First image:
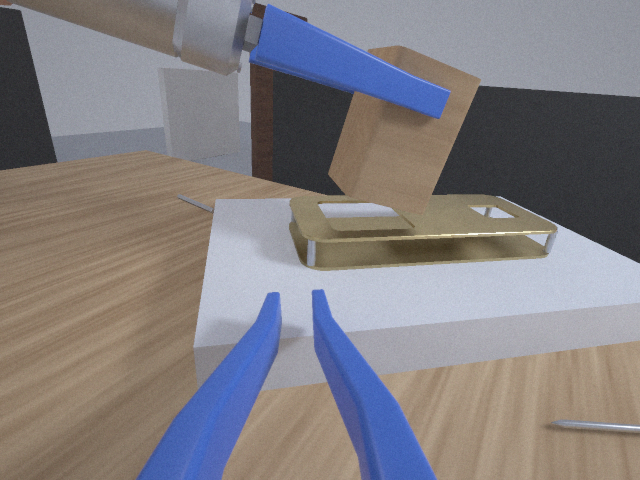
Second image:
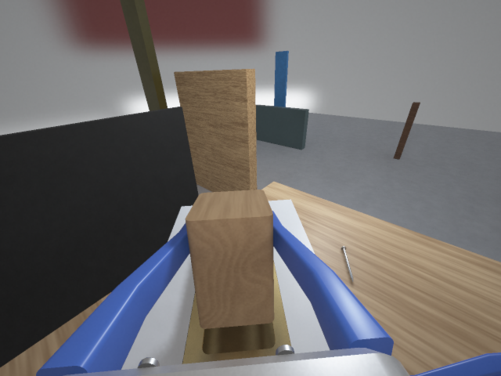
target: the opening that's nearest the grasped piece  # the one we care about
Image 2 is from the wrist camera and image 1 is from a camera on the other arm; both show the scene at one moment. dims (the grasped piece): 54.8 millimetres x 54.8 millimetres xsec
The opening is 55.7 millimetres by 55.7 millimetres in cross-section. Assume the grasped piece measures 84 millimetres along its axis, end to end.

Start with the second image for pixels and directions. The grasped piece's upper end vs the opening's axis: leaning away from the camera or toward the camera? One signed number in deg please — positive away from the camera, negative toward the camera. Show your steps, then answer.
If it were straight, the grasped piece would be seen about 31° from end-on
It's seen about 46° from end-on
Its upper end leans 46 - 31 = 15° away from the camera, so its tip points toward the camera
Final answer: 15
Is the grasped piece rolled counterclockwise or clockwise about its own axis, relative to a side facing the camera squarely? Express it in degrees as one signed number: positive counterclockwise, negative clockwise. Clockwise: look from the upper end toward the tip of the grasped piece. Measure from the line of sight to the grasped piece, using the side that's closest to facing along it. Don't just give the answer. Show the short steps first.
Across its tip, its midline runs from [204, 297] to [269, 292]
Square to the camera, that would run from [204, 299] to [269, 291]
So it's rolled about 3° clockwise
Final answer: -3
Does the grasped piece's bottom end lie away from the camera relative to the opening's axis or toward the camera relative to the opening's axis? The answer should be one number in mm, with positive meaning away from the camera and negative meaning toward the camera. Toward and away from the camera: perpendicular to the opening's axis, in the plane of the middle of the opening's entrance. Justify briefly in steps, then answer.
The second image: tip at [237, 295], opening at [238, 311]
The first image: tip at [372, 193], opening at [363, 213]
Let g be the gap along the axis, d the offset away from the second image's camera, and s the offset to the right in the second image
s ≈ 0.5 mm
In the second image it looks 11.7 mm out along the axis: 0.47 g + 0.88 d = 11.7
In the first image it looks 14.6 mm out along the axis: 0.94 g + 0.15 d - 0.31 s = 14.6
Solving: g = 14.8 mm, d = 5.4 mm
Final answer: 5.4
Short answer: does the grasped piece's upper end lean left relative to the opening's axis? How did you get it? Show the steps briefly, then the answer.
Tip at [237, 295]
50 mm back along its center line: [233, 242]
If it were straight, that would be at [233, 254]
The difference has a component of 1.8 px right
At about 1.34 px/mm, that's 1.8 / 1.34 = 1.3 mm
Its upper end leans asin(1.3 / 50) = 1° that way, so its tip points left
Final answer: No
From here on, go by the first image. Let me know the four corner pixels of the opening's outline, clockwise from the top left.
[315, 201], [385, 200], [417, 228], [334, 231]
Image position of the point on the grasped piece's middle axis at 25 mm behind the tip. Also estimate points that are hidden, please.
[386, 157]
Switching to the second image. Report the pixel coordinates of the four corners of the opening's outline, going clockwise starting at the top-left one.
[209, 283], [266, 279], [276, 347], [201, 355]
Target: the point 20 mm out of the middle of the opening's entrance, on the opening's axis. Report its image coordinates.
[237, 297]
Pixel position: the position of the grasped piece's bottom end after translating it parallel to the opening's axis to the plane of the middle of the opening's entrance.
[238, 305]
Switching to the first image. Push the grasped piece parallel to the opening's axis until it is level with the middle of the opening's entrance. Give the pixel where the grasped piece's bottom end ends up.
[370, 213]
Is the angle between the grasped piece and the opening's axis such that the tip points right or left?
Left
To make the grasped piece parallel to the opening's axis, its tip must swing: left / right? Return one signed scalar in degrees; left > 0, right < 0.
-13
